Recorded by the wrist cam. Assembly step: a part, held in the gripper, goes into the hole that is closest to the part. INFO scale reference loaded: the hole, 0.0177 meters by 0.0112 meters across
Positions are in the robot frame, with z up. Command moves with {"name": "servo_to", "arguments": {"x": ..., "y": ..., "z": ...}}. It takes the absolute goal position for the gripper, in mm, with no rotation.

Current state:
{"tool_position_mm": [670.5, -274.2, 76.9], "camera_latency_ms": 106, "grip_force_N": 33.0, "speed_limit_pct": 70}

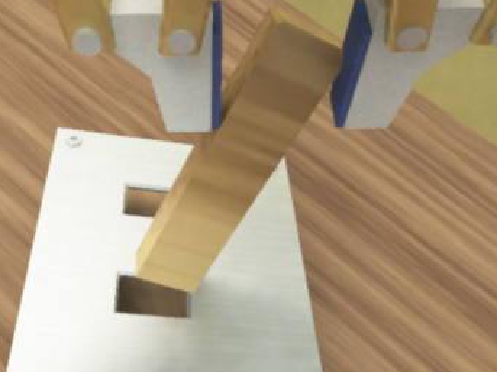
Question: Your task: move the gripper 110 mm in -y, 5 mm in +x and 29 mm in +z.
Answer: {"name": "servo_to", "arguments": {"x": 675.5, "y": -384.2, "z": 105.9}}

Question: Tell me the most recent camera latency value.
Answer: 106 ms
